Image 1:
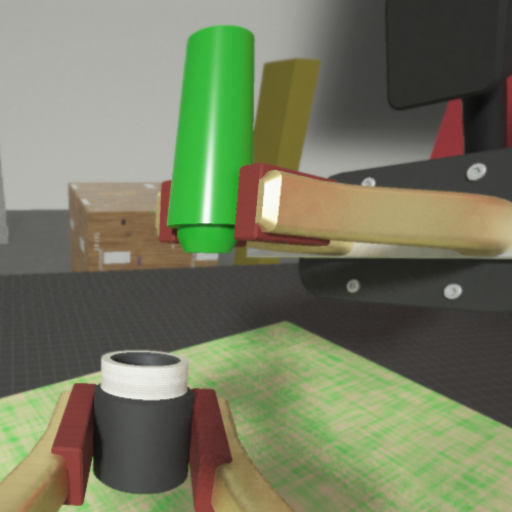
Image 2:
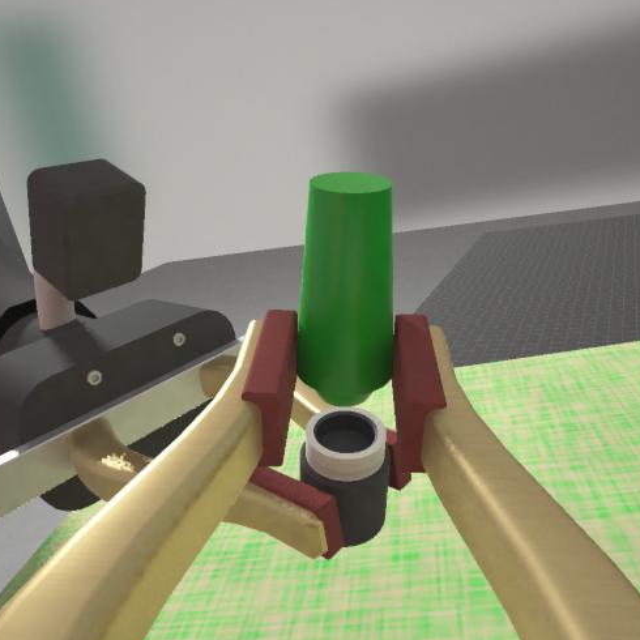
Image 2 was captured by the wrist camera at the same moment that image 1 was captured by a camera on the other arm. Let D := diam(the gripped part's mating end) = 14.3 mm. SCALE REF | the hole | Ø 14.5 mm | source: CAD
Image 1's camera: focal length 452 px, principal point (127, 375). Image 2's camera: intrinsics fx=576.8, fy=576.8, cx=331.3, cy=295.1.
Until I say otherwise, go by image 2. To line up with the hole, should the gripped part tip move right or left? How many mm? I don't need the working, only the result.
1 mm right
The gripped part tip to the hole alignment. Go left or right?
Right
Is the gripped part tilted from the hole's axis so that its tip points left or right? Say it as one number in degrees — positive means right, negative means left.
0.0
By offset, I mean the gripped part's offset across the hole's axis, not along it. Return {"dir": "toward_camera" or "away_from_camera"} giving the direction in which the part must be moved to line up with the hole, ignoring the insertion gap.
{"dir": "away_from_camera"}
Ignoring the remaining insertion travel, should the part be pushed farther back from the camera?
Yes.
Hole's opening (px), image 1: (145, 358)
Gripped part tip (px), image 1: (207, 252)
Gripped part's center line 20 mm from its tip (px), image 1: (212, 159)
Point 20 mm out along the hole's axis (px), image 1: (149, 267)
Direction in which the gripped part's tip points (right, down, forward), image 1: [-0.02, 0.97, 0.24]
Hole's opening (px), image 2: (345, 431)
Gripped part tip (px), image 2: (343, 391)
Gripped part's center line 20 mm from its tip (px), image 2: (346, 302)
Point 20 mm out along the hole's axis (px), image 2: (348, 362)
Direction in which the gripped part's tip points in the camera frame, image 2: [-0.02, 0.90, 0.43]
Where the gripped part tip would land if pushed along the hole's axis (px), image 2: (340, 479)
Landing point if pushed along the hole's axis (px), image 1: (199, 353)
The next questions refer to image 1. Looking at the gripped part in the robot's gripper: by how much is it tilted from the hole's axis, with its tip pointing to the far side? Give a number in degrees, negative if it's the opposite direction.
0.7
